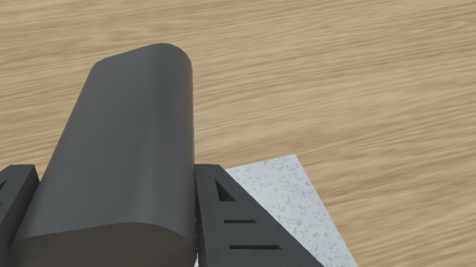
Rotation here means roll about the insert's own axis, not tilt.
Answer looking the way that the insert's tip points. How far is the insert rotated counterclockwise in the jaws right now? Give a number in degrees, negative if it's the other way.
19
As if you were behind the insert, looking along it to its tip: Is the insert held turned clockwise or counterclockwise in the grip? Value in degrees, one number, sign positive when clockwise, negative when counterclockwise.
-19
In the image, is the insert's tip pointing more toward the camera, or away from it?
Away
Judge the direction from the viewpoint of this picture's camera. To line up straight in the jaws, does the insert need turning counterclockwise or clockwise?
Clockwise
